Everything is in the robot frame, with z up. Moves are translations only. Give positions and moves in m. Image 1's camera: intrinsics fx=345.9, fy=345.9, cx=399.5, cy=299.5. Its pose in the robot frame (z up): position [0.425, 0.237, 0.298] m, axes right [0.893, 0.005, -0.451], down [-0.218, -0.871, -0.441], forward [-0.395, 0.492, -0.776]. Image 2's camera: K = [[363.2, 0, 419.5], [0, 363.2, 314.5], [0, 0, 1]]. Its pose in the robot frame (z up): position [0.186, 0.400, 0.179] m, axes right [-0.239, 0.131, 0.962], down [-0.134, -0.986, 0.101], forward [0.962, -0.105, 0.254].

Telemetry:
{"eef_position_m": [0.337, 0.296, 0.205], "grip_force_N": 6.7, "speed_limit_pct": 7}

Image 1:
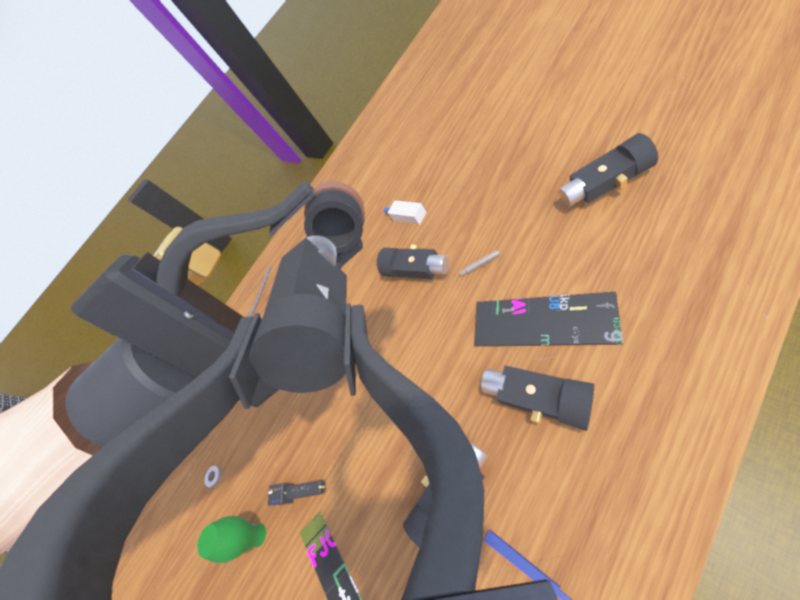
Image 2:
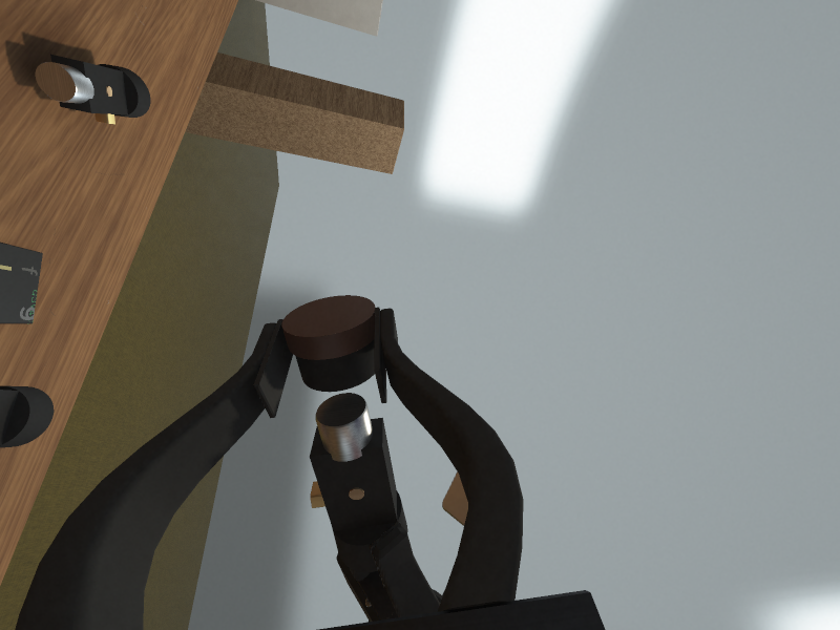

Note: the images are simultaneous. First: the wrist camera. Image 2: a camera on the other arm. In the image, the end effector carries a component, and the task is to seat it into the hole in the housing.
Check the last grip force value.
6.7 N

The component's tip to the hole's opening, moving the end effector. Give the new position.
[0.345, 0.310, 0.204]

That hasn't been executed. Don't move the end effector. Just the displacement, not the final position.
[0.000, 0.000, 0.000]
